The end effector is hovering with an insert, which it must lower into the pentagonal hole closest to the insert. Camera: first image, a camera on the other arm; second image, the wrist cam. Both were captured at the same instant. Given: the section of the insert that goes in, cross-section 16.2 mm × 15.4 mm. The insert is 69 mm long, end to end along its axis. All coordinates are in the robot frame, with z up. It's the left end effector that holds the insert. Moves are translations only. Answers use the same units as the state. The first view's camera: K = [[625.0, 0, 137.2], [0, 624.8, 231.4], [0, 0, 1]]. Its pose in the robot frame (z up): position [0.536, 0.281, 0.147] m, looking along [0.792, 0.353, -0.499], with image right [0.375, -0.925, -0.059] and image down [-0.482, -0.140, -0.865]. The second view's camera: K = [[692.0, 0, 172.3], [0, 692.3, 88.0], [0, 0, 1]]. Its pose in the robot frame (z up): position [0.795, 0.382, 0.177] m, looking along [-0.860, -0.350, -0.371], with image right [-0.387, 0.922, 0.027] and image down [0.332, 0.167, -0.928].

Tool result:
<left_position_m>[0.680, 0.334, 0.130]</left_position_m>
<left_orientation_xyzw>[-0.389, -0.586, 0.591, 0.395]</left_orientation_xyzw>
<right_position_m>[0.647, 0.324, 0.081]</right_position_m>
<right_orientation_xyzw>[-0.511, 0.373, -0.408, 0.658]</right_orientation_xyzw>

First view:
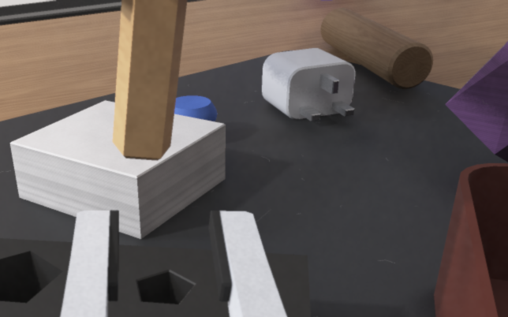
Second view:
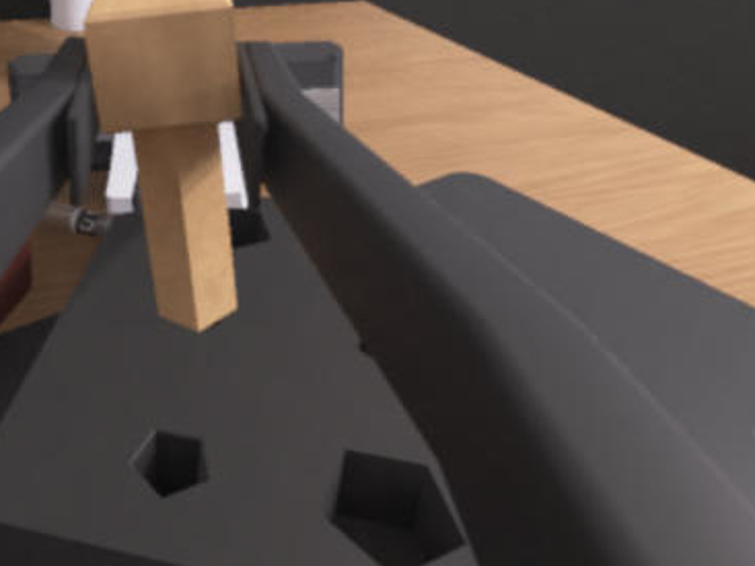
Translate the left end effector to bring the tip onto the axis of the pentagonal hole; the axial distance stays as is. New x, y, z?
[0.681, 0.330, 0.130]
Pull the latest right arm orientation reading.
[-0.511, 0.373, -0.408, 0.658]
